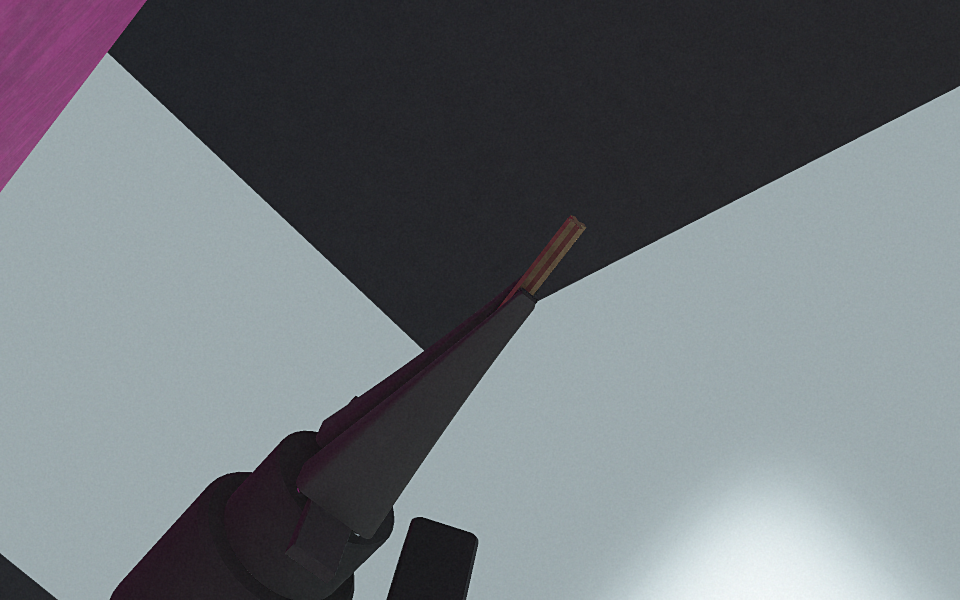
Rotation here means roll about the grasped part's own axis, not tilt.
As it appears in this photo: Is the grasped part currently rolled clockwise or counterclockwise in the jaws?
counterclockwise
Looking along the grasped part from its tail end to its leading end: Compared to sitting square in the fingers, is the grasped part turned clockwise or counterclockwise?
clockwise
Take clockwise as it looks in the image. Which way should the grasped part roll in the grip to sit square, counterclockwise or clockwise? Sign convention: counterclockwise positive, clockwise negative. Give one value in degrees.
-31
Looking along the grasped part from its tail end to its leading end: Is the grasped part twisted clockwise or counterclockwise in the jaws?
clockwise
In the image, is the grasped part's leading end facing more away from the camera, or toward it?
toward
